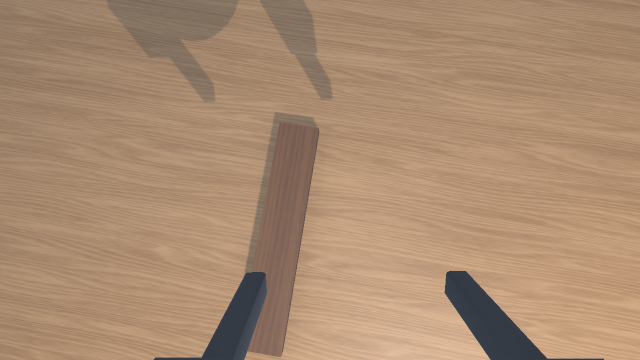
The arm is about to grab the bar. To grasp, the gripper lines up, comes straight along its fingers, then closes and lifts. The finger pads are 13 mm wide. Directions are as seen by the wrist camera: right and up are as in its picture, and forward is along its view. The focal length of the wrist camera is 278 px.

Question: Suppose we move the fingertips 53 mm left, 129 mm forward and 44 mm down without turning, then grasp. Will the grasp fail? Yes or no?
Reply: No

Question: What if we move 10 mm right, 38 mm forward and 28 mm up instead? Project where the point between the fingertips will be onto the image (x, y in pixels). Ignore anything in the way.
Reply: (362, 217)

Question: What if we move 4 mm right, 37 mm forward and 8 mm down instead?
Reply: (353, 274)
